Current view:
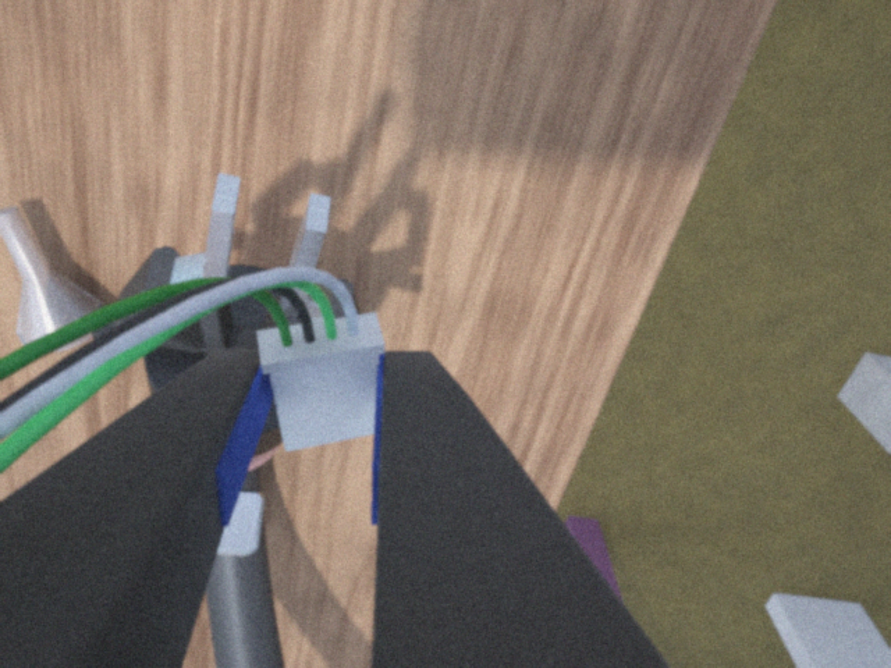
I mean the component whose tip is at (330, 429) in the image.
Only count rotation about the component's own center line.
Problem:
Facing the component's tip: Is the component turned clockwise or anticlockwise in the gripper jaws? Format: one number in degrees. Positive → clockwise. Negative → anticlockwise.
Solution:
13
